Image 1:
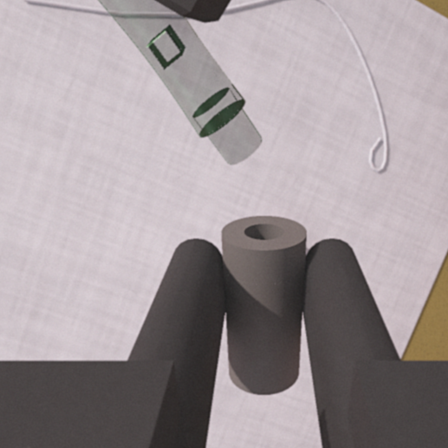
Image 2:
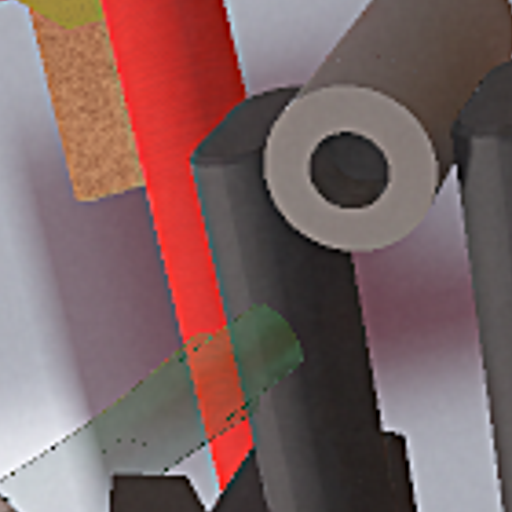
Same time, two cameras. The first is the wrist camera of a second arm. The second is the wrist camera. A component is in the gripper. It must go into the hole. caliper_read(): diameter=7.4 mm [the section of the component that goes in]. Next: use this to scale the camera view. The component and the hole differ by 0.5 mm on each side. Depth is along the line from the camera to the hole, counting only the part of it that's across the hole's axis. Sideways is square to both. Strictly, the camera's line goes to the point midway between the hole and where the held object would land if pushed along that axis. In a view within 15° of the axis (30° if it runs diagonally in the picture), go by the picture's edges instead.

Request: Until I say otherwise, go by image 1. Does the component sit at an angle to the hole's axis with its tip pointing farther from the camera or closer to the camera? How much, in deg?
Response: 9° farther
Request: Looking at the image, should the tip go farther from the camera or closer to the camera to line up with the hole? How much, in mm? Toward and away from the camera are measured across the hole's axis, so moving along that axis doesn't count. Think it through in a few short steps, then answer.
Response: Image 1: tip at (245, 151), hole at (264, 231)
Image 2: tip at (277, 334), hole at (348, 171)
Let g be the gap along the axis, d the offset away from image 1's camera, and s the offset to the right in image 1
s ≈ -3.4 mm
In image 1 it looks 13.7 mm out along the axis: 0.92 g + 0.4 d + 0.01 s = 13.7
In image 2 it looks 16.4 mm out along the axis: 0.49 g - 0.64 d - 0.59 s = 16.4
Solving: g = 18.5 mm, d = -8.3 mm
Answer: 8.3 mm farther
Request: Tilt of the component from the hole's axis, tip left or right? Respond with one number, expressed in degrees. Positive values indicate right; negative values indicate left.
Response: +33
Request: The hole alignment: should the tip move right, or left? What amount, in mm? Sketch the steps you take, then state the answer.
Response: Tip at (245, 151), hole at (264, 231)
Gap along the axis ≈ 18.5 mm
Pushed straight in, it lands at (247, 248)
Its miss has a component of 17.0 px left
Scale that way ≈ 4.95 px/mm
Offset = 17.0 / 4.95 = 3.4 mm
Answer: 3.4 mm right
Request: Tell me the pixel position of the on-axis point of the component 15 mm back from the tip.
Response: (189, 72)
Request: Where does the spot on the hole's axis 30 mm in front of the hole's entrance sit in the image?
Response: (264, 71)
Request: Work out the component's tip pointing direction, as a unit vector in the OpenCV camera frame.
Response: [0.55, 0.62, 0.56]
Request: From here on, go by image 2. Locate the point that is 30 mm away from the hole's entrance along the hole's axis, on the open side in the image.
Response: (252, 315)
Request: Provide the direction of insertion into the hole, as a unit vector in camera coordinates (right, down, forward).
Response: [0.43, -0.59, 0.68]
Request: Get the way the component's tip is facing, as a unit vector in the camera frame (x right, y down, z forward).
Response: [0.78, -0.59, 0.21]
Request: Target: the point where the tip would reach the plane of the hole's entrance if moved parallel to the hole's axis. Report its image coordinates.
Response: (332, 247)
